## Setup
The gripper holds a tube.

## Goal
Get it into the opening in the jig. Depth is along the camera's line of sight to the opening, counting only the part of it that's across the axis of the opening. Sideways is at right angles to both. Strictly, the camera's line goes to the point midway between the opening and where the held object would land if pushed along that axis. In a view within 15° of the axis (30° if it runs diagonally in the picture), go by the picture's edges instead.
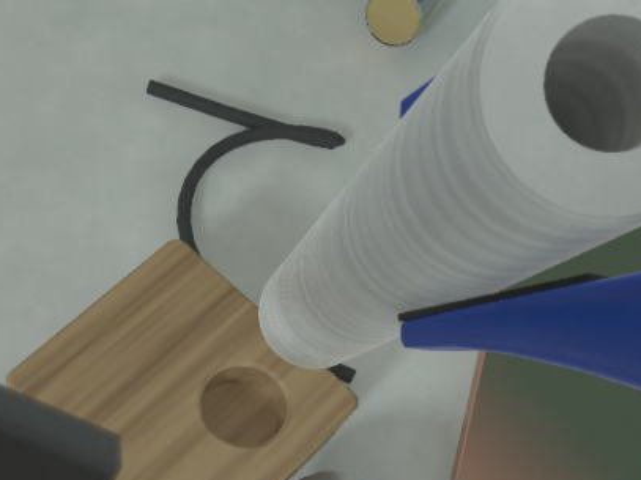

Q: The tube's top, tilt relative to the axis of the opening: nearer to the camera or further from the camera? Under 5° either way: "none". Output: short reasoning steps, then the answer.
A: Tip at [315, 312]
50 mm back along its center line: [391, 253]
If it were straight, that would be at [396, 170]
The difference has a component of 66.9 px nearer to the camera
At about 4.61 px/mm, that's 66.9 / 4.61 = 14.5 mm
Its top leans asin(14.5 / 50) = 17° that way, so its tip points further from the camera
Answer: Nearer
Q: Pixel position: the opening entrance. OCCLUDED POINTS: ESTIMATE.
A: [244, 403]
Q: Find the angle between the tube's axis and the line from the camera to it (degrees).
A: 19
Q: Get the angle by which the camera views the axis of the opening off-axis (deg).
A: 26
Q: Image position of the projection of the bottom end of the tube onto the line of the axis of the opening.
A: [294, 306]
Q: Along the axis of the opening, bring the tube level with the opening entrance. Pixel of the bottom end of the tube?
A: [260, 407]
